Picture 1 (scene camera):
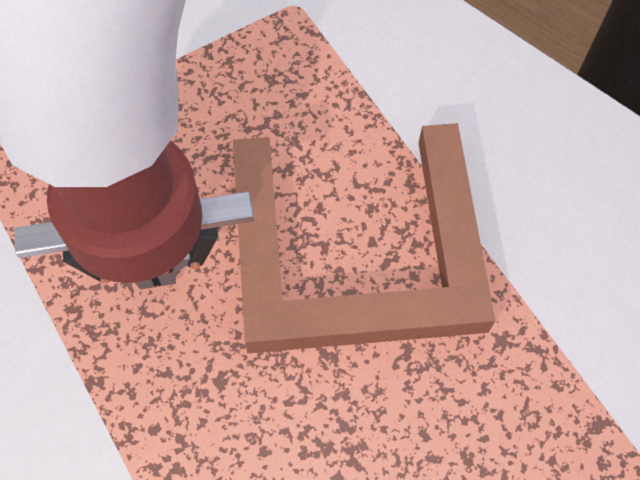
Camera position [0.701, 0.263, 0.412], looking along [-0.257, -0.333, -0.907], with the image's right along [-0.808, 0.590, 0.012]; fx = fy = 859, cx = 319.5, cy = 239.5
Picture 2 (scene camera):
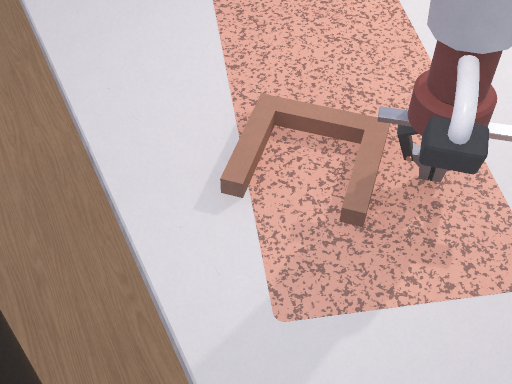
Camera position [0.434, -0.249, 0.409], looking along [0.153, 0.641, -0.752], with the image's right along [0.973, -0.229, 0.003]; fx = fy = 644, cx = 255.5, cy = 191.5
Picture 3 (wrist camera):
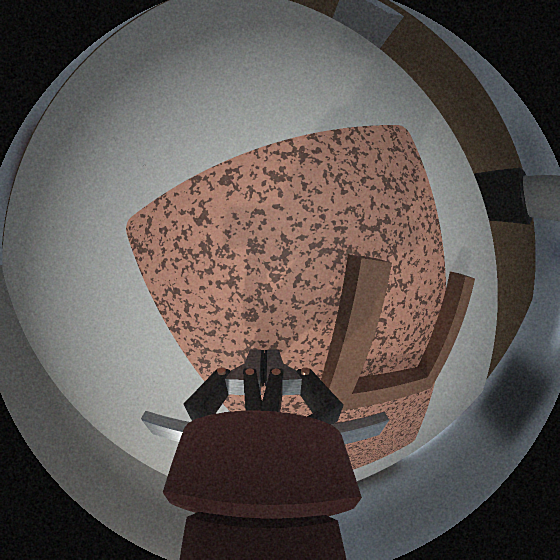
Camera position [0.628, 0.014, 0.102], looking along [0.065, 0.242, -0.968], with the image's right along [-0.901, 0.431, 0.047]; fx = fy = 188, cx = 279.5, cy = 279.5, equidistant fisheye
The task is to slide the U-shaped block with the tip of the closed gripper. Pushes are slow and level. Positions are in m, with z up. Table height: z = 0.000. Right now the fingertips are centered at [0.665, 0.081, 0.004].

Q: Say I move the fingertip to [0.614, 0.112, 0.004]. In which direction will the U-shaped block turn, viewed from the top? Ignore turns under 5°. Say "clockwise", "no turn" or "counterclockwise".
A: no turn

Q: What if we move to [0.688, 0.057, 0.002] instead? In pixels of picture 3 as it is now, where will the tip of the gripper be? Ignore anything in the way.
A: [216, 339]
